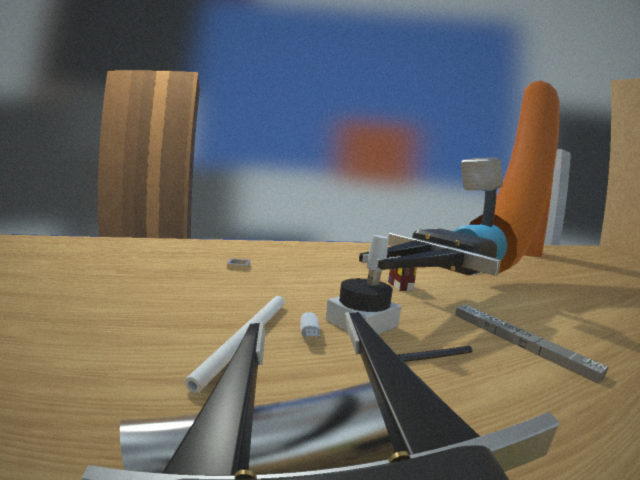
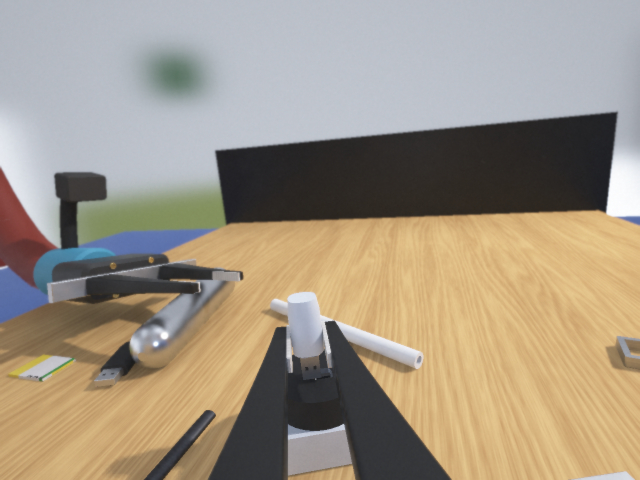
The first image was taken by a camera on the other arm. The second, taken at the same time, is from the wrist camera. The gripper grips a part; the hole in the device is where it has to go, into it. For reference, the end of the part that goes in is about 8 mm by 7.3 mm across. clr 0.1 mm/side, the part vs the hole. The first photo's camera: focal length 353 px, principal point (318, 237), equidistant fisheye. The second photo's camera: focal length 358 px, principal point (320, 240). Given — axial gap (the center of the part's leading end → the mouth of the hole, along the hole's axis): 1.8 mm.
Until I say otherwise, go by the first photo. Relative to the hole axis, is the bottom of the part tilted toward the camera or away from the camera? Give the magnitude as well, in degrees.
1 degree toward
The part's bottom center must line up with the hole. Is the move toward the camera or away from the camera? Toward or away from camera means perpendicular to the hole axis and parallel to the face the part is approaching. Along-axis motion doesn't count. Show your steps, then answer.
The first photo: bottom at (372, 284), hole at (365, 284)
The second photo: bottom at (311, 373), hole at (323, 373)
Let g be the gap along the axis, d the offset away from the first photo's camera, and s the offset to the right in the first photo
s ≈ 5.1 mm
In the first photo it looks 1.1 mm out along the axis: 0.96 g + 0.3 d = 1.1
In the second photo it looks -5.0 mm across the axis (right is positive): 0.71 d - 0.7 s = -5.0
Solving: g = 1.8 mm, d = -2.0 mm
Answer: Away
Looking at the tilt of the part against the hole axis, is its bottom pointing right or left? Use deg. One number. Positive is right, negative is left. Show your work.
Bottom at (372, 284)
30 mm back along its center line: (378, 246)
If it were straight, that would be at (376, 246)
The difference has a component of 2.1 px right
At about 1.32 px/mm, that's 2.1 / 1.32 = 1.6 mm
Its back end leans asin(1.6 / 30) = 3° that way, so its bottom points left
Answer: -3
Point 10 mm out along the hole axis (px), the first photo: (367, 272)
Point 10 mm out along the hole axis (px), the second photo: (321, 353)
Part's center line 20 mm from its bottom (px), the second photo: (306, 334)
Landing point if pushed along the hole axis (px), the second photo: (312, 377)
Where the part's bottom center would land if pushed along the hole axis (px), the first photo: (372, 286)
